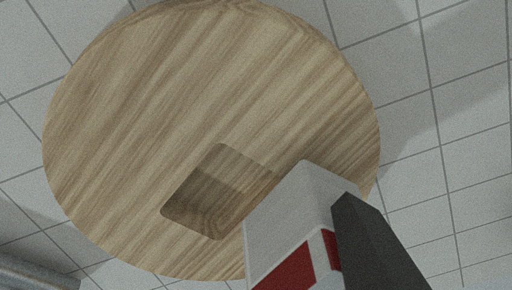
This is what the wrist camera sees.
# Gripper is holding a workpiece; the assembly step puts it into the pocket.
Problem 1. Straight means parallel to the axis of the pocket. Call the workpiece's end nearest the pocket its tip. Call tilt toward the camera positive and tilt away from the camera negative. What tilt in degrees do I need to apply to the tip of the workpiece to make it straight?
-5°
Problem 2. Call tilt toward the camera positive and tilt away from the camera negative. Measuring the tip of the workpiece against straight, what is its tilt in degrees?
+5°
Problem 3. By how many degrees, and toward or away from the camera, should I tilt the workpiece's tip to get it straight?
5 degrees, away from the camera.
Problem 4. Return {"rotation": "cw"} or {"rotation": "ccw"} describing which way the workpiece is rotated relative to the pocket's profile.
{"rotation": "ccw"}
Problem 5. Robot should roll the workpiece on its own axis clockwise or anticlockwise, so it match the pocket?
clockwise
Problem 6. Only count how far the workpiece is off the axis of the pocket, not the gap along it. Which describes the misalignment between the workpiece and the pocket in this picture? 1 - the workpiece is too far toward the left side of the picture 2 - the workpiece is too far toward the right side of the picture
2
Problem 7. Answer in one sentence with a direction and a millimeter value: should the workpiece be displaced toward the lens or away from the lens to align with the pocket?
It should be displaced 2.4 mm toward the lens.
